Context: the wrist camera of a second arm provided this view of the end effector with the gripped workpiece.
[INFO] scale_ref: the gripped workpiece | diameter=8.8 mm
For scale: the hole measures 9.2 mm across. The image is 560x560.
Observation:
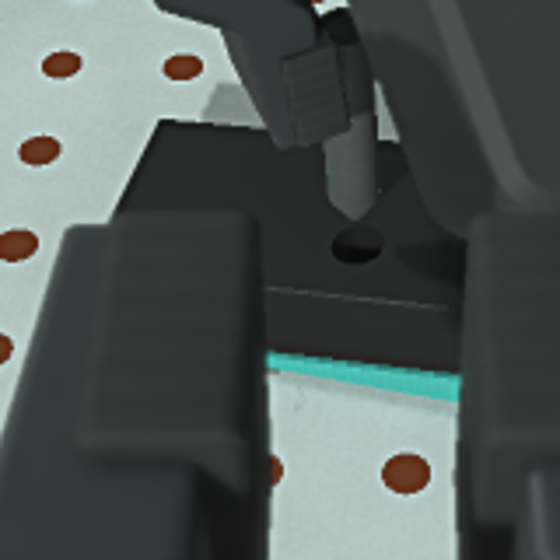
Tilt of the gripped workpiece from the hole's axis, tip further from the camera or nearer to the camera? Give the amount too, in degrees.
2° further
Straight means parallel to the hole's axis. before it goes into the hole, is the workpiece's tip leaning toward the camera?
no
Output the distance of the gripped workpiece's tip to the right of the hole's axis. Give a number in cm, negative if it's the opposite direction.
0.1
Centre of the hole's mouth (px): (357, 245)
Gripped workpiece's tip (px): (355, 212)
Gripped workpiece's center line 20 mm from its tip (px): (350, 129)
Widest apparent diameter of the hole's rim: 53 px
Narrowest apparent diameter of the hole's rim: 38 px
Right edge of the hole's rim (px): (384, 240)
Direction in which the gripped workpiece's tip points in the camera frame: [-0.03, 0.69, 0.72]
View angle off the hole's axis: 44°
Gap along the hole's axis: 0.7 cm
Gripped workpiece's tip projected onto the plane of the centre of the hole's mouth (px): (361, 242)
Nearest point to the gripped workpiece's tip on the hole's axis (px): (352, 215)
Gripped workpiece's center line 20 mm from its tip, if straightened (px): (339, 127)
